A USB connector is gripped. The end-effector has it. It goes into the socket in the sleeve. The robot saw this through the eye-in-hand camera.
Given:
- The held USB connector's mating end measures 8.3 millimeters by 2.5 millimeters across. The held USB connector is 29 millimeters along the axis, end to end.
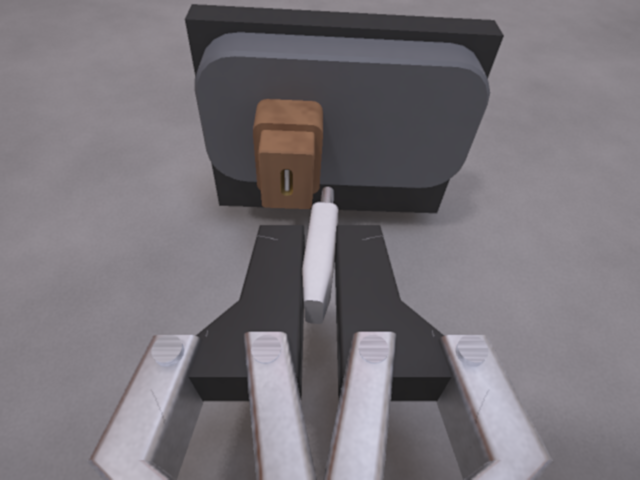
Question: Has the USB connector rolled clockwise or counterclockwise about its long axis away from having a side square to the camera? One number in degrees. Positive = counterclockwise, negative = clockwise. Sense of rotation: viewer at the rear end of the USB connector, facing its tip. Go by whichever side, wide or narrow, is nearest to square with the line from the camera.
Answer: 4

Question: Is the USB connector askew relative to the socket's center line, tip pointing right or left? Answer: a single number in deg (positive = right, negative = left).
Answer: 6

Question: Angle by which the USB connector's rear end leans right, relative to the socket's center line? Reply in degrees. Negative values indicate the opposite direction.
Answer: -6

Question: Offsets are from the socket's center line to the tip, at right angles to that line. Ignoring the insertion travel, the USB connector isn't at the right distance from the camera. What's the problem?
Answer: It's too close to the camera.

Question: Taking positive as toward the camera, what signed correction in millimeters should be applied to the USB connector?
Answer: -3.1 mm

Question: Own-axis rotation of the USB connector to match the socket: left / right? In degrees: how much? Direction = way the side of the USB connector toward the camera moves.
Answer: Right, 3 degrees

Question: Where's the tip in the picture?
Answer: (327, 199)

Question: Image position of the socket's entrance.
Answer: (286, 182)

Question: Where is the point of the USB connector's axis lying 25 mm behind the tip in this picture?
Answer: (316, 291)

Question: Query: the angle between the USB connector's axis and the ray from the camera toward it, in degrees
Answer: 44 degrees

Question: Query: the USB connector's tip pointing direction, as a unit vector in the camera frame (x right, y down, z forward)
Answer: [0.10, -0.76, 0.65]

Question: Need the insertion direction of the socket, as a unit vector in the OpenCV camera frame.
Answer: [0.00, -0.77, 0.64]

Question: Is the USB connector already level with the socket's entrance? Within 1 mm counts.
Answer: No

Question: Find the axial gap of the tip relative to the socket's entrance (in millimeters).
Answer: 8.7 mm

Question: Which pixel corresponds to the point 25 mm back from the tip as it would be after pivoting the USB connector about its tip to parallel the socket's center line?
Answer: (329, 293)

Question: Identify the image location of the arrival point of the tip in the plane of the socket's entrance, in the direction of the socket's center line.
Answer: (327, 174)

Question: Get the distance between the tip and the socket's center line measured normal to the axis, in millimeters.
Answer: 10.3 mm
